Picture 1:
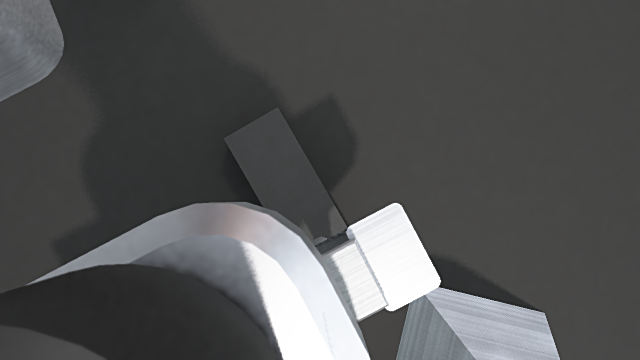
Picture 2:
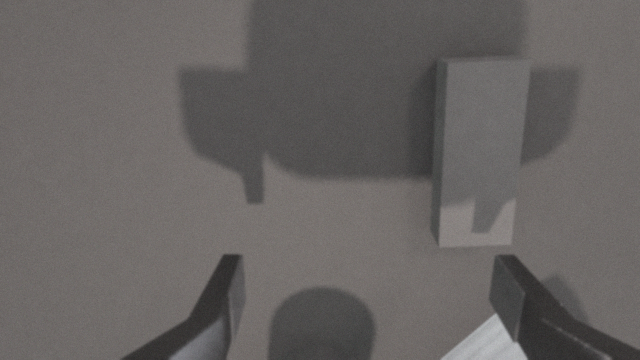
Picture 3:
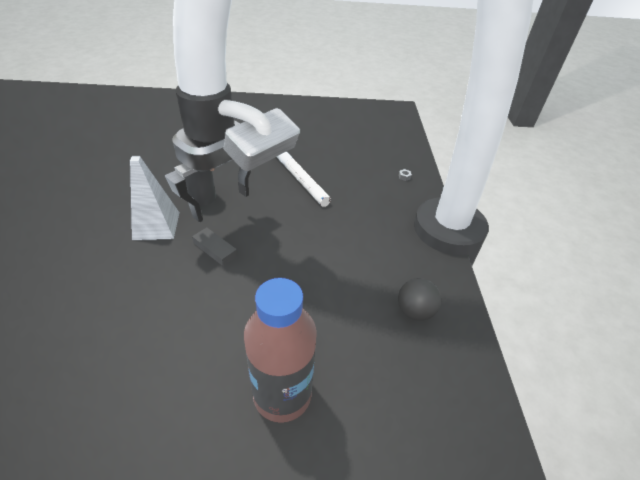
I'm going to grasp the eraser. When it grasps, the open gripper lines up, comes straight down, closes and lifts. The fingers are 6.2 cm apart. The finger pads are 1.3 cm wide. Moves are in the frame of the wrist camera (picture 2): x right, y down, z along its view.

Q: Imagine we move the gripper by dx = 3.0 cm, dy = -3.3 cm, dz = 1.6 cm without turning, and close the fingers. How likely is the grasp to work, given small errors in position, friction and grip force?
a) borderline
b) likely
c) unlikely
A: b
